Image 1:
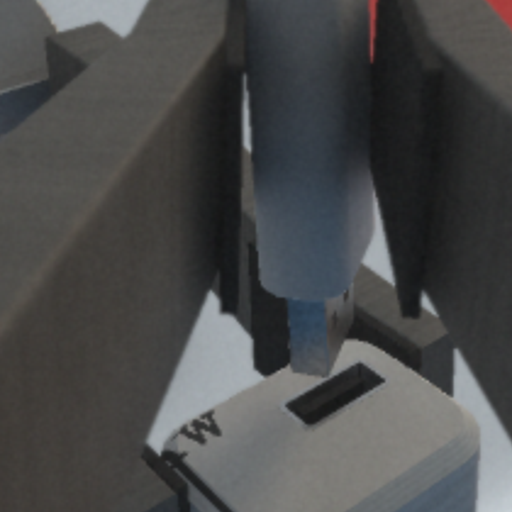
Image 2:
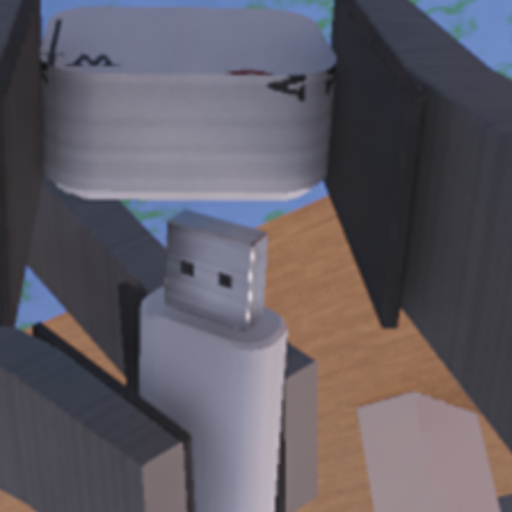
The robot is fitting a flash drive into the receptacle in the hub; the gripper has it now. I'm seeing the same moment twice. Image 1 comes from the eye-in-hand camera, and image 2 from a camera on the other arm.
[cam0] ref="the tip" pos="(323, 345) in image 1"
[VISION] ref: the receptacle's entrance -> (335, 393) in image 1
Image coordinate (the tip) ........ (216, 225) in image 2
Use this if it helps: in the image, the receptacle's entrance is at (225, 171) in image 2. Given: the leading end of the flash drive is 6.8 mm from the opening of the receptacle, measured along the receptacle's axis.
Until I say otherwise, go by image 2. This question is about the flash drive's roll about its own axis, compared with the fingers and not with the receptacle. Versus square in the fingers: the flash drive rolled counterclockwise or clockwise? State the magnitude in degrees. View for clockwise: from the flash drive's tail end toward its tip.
clockwise, 18.7°
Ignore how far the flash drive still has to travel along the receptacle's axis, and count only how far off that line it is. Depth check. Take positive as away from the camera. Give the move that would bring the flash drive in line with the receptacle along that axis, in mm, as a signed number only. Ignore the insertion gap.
+1.3
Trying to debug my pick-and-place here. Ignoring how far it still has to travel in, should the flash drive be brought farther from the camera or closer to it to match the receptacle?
Farther
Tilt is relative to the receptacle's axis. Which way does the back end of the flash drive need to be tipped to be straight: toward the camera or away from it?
The back end needs to be tipped away from the camera.
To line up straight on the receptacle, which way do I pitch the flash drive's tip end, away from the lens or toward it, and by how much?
Toward the lens, 2.4°
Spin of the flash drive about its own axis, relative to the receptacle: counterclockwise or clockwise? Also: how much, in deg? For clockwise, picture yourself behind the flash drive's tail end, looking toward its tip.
counterclockwise, 33.5°
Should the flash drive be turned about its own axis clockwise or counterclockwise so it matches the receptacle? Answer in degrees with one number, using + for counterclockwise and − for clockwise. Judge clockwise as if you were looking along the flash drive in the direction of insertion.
-33.5
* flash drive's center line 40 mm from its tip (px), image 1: (309, 24)
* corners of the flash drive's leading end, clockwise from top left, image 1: (319, 313), (354, 318), (328, 379), (290, 373)
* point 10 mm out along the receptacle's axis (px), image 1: (335, 324)
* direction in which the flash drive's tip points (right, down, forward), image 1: [0.05, 0.93, 0.36]
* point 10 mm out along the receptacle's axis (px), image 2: (221, 244)
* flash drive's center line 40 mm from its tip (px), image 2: (204, 493)
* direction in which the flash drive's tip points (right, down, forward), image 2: [0.02, -0.95, -0.32]
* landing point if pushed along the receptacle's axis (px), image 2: (219, 176)
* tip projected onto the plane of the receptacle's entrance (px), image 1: (324, 391)
